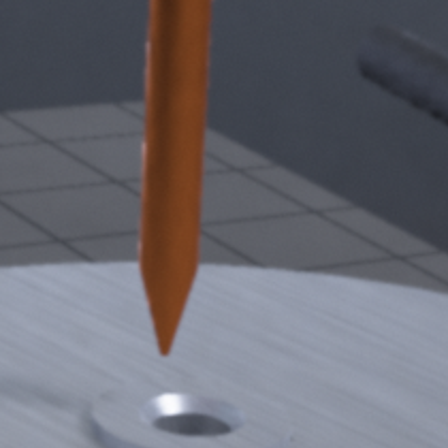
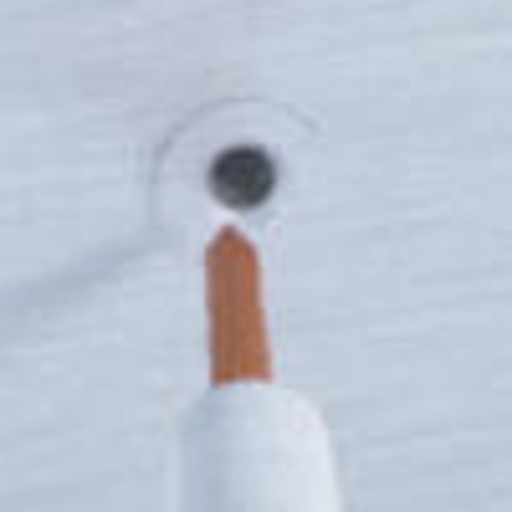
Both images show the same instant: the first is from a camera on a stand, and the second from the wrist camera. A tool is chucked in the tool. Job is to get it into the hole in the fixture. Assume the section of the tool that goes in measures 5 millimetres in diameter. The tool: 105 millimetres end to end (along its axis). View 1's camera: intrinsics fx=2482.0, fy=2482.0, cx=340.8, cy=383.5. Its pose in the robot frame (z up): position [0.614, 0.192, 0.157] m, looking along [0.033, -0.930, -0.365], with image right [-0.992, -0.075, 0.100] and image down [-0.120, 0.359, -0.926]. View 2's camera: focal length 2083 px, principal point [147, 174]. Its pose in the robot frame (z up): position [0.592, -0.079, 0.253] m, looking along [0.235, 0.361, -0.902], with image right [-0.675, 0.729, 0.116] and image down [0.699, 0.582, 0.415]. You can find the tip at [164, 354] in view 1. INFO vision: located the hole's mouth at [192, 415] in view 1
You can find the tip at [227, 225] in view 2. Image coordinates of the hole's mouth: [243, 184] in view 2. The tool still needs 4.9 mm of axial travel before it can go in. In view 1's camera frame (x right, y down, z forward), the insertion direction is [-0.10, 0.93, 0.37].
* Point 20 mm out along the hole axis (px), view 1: [211, 188]
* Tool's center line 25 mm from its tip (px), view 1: [178, 56]
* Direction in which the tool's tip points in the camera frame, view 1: [-0.06, 0.97, 0.25]
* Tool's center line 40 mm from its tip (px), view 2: [247, 439]
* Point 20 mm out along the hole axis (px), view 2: [280, 282]
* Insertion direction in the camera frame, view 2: [-0.12, -0.42, 0.90]
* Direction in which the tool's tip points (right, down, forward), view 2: [0.00, -0.38, 0.93]
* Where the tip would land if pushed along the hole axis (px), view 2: [220, 202]
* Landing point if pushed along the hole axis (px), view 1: [160, 409]
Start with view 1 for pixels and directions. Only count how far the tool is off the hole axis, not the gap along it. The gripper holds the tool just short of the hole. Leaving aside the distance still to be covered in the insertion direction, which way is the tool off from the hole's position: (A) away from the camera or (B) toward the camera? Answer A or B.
A
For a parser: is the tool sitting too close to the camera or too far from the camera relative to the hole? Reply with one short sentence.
It is too far from the camera.
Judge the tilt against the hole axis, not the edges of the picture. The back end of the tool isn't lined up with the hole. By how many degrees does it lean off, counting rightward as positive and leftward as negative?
-2°
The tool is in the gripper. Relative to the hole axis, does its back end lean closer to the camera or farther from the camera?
Farther
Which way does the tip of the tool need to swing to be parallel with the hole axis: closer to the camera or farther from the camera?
Farther
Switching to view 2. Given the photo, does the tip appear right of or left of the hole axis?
Left
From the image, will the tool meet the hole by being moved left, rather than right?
No
